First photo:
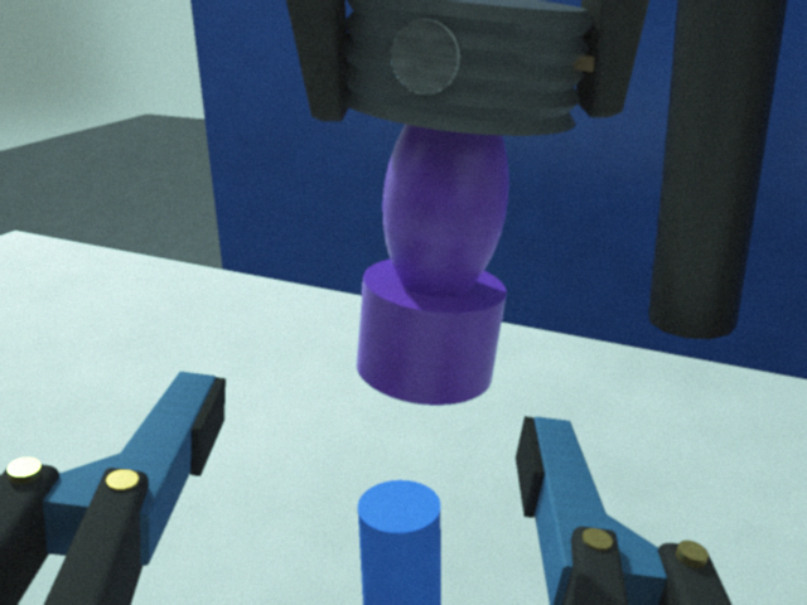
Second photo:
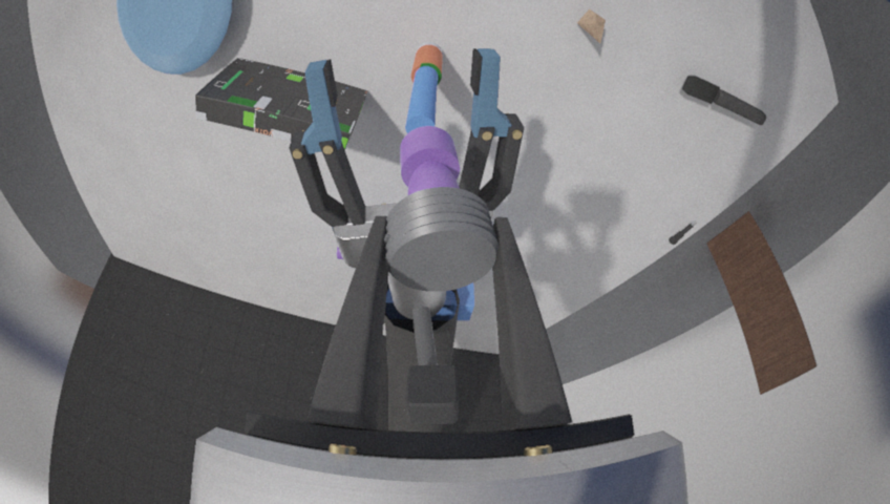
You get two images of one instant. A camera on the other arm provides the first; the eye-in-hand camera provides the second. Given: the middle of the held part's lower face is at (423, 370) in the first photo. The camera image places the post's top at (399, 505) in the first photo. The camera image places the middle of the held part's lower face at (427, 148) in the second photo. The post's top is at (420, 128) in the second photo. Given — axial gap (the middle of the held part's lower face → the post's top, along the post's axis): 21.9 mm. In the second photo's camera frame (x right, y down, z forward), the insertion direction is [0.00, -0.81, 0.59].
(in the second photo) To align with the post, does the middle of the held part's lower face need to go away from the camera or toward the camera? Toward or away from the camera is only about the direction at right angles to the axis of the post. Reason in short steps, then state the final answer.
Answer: The second photo: leading end at (427, 148), post at (420, 128)
The first photo: leading end at (423, 370), post at (399, 505)
Let g be the gap along the axis, d the offset away from the second photo's camera, and s the offset to the right in the second photo
s ≈ 3.7 mm
In the second photo it looks 7.6 mm out along the axis: 0.54 g + 0.84 d - 0.02 s = 7.6
In the first photo it looks 19.9 mm out along the axis: 0.79 g - 0.61 d - 0.09 s = 19.9
Solving: g = 21.8 mm, d = -4.9 mm
Answer: away

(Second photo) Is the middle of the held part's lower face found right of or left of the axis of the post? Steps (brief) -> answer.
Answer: Leading end at (427, 148), post at (420, 128)
Gap along the axis ≈ 21.9 mm
Pushed straight on, it lands at (429, 119)
Its miss has a component of 8.4 px right
Scale that way ≈ 2.26 px/mm
Offset = 8.4 / 2.26 = 3.7 mm
Answer: right

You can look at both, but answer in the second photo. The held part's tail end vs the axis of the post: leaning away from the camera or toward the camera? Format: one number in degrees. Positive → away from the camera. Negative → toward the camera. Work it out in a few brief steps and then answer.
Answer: If it were straight, the held part would be seen about 36° from end-on
It's seen about 36° from end-on
Its tail end leans 36 - 36 = 0°
Answer: 0

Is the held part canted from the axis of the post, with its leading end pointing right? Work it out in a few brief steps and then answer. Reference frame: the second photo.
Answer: Leading end at (427, 148)
50 mm back along its center line: (442, 252)
If it were straight, that would be at (420, 254)
The difference has a component of 20.9 px right
At about 3.54 px/mm, that's 20.9 / 3.54 = 5.9 mm
Its tail end leans asin(5.9 / 50) = 7° that way, so its leading end points left
Answer: no

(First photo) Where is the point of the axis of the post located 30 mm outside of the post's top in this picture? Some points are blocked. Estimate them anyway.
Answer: (394, 336)

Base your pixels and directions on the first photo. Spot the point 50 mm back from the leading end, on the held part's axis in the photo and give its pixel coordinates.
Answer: (466, 31)

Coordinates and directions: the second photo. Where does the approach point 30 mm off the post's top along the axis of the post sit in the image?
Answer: (415, 170)

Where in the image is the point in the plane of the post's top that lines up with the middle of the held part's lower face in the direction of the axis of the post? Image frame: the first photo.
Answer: (425, 487)
